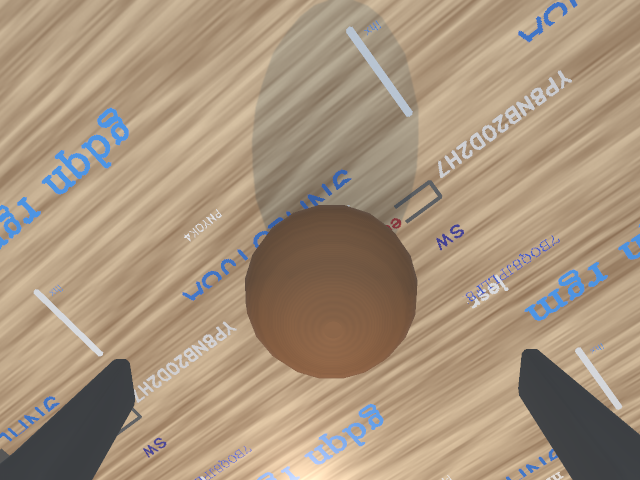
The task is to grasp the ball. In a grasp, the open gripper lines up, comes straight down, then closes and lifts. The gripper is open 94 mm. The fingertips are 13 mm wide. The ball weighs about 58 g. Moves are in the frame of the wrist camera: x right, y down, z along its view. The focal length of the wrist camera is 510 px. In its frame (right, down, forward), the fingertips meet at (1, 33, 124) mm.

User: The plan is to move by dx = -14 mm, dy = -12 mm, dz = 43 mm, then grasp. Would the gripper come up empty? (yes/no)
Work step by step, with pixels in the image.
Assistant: Open fingertips: (139, 308) and (426, 301)
Their height above the table: 33 mm
Way in: clear.
The fingers overlap it by 24 mm from their tips.
Width at the pads: 55 mm
Once gripped, the pads press on it about 10° from head-on.
Weight: about 58 g
Center of mass: (330, 290), 3 mm horizontally from the middle of where it's gripped
The pads can hold that.
Answer: no

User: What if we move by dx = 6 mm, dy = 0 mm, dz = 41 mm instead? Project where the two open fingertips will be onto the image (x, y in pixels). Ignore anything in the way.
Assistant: (198, 345) and (489, 338)

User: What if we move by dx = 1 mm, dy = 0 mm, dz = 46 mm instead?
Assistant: (185, 343) and (467, 336)
